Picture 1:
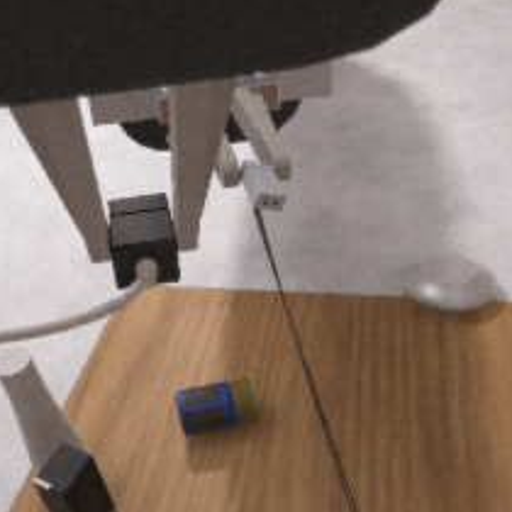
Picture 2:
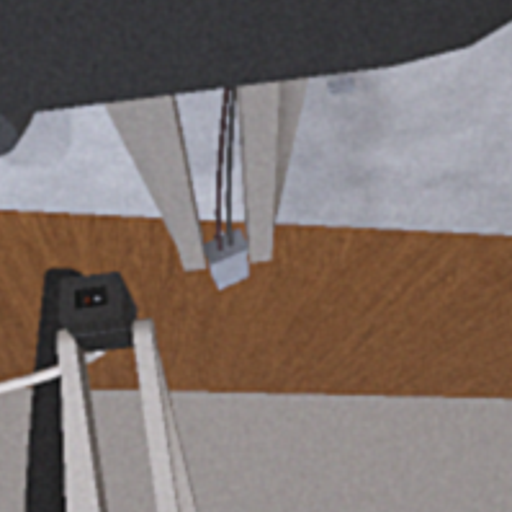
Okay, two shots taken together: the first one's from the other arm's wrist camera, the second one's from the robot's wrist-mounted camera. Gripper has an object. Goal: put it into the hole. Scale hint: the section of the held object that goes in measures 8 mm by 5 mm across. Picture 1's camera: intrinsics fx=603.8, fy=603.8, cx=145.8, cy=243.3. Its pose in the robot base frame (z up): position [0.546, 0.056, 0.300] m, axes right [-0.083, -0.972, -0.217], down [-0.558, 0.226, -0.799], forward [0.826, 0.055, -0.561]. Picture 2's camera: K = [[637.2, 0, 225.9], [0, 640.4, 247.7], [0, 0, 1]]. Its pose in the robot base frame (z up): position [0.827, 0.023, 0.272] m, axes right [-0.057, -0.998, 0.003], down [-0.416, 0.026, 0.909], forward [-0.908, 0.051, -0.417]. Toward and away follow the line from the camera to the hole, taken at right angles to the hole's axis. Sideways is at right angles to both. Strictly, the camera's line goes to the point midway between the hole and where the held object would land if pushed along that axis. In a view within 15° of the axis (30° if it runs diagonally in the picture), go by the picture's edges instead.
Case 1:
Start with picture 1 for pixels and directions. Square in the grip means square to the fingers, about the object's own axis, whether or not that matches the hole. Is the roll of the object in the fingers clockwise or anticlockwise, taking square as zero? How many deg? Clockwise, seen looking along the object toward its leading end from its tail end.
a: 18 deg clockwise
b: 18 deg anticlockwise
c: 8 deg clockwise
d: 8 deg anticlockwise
b

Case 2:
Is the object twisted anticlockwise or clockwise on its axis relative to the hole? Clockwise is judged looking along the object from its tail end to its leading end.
anticlockwise

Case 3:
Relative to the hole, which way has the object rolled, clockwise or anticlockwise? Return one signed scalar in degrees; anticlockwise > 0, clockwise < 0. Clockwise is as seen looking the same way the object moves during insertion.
+18
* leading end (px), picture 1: (270, 202)
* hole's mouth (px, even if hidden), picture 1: (139, 216)
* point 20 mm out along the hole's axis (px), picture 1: (135, 183)
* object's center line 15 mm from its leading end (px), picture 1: (256, 175)
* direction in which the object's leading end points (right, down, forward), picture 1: [0.09, 0.56, -0.82]
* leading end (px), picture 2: (230, 274)
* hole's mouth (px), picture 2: (90, 297)
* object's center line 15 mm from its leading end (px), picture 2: (226, 250)
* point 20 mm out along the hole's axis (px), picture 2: (68, 262)
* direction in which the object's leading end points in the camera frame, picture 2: [0.06, 0.41, 0.91]
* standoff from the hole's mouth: 0 mm
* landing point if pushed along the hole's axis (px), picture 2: (230, 275)
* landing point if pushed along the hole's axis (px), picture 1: (270, 203)

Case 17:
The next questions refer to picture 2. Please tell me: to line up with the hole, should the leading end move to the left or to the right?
left

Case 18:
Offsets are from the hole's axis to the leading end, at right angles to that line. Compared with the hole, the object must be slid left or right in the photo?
Left
